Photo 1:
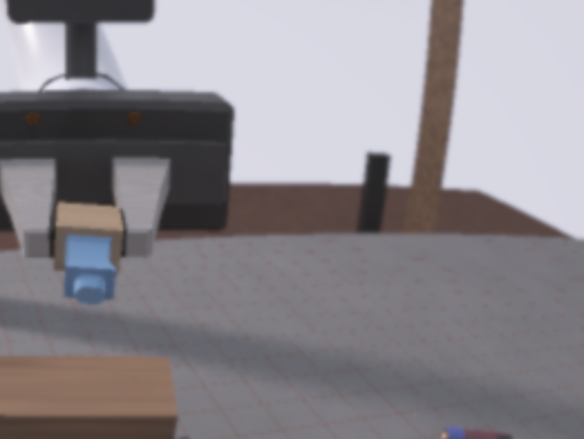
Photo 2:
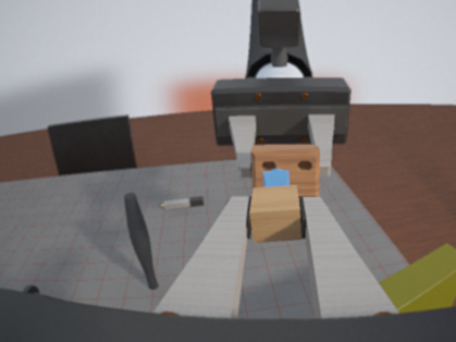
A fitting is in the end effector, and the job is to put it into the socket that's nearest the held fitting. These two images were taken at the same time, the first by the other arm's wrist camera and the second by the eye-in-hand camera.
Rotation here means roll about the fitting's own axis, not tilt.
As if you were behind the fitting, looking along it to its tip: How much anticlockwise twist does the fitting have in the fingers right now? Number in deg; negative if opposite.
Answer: 4.8

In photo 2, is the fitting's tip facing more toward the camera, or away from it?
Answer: away

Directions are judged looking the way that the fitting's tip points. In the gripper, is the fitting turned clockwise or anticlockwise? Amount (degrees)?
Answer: 4.8° anticlockwise

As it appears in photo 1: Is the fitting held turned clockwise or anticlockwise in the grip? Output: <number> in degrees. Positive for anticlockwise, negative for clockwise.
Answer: -4.8
